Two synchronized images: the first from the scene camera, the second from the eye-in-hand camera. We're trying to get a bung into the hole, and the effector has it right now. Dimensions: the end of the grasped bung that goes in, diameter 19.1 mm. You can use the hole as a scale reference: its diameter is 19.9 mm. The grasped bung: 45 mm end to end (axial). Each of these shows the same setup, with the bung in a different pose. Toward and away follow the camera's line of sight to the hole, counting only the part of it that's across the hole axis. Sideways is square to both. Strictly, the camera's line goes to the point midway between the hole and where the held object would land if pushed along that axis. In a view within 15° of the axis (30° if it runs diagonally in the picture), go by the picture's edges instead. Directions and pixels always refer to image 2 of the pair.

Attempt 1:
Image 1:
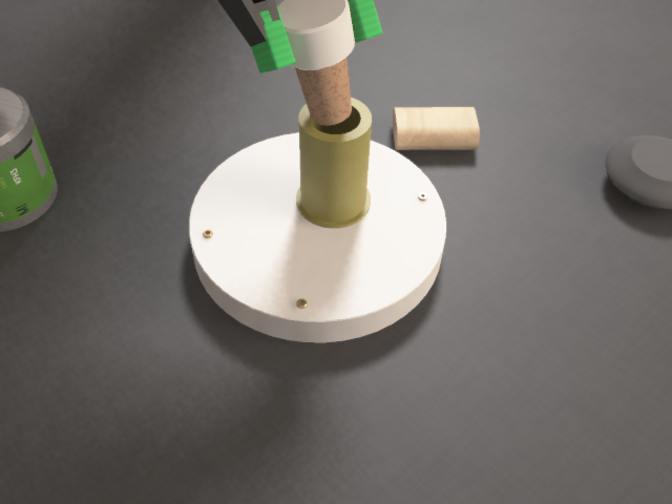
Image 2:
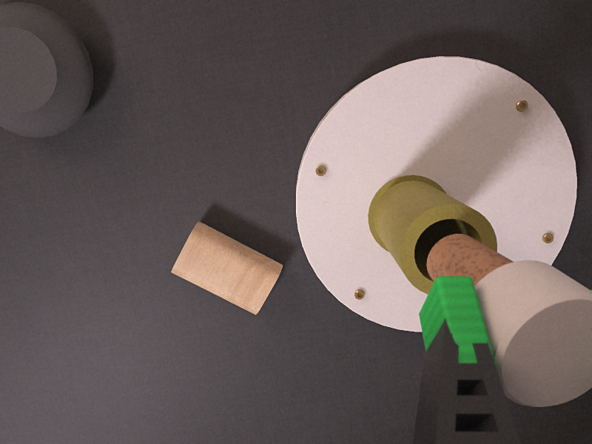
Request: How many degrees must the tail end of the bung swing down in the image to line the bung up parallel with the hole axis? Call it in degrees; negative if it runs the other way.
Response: -6
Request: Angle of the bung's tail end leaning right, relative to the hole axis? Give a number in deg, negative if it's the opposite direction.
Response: 8
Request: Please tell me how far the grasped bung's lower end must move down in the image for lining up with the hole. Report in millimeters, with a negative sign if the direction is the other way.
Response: -1.8
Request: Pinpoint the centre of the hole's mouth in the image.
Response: [448, 252]
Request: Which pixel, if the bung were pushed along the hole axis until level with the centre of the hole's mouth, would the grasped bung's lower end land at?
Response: [451, 257]
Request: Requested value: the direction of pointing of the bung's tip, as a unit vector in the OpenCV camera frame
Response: [-0.14, -0.34, 0.93]

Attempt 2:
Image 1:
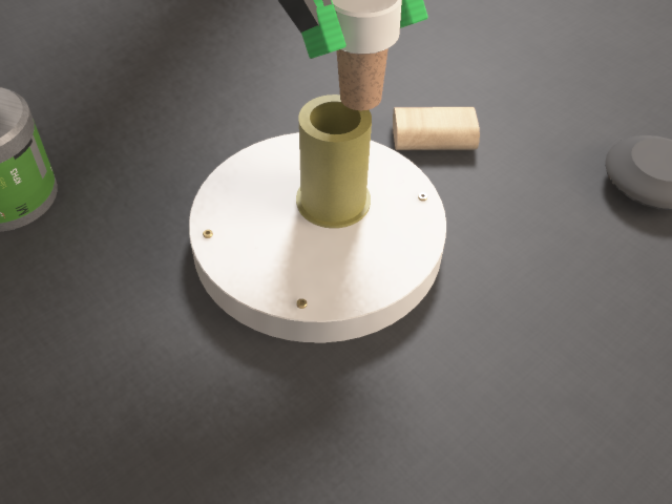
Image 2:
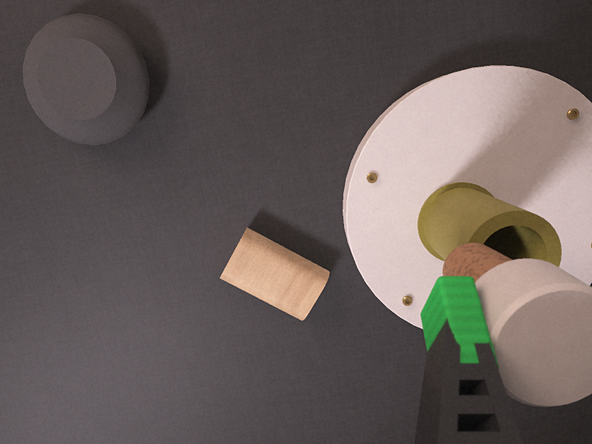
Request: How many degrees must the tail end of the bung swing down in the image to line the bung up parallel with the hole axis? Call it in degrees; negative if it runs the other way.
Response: -1
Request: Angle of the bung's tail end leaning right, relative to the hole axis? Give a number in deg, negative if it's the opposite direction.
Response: 1
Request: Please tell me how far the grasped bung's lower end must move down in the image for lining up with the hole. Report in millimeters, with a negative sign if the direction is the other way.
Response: -2.6
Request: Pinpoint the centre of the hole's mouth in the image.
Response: [512, 258]
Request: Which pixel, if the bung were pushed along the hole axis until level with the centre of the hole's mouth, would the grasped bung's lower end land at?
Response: [467, 266]
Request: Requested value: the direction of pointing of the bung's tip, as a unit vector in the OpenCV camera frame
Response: [0.00, -0.24, 0.97]

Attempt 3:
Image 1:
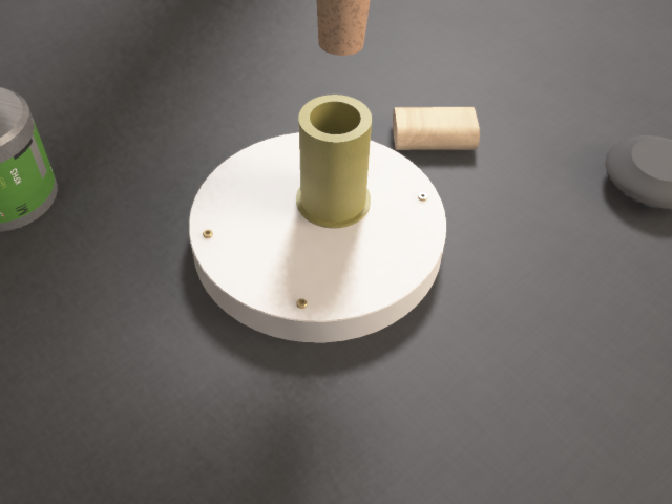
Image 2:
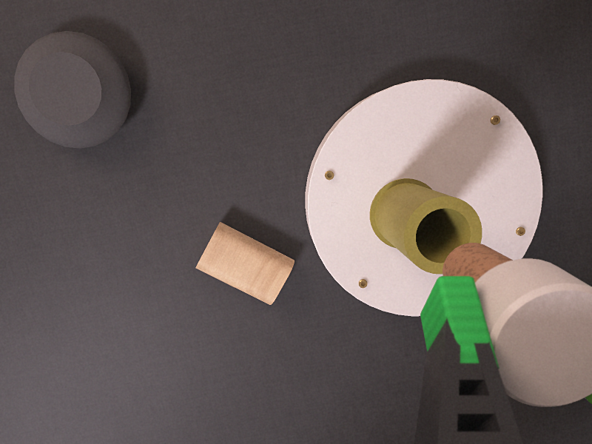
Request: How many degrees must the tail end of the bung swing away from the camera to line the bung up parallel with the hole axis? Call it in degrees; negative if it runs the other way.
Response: 1
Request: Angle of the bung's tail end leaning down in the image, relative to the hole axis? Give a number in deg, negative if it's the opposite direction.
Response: 4
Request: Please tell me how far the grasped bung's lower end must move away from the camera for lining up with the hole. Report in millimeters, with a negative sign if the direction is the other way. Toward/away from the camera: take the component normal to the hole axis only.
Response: 1.5
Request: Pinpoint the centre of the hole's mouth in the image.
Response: [443, 235]
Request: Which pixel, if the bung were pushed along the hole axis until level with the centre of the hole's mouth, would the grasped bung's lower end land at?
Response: [432, 244]
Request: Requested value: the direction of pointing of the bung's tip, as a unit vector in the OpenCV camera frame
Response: [0.00, -0.24, 0.97]
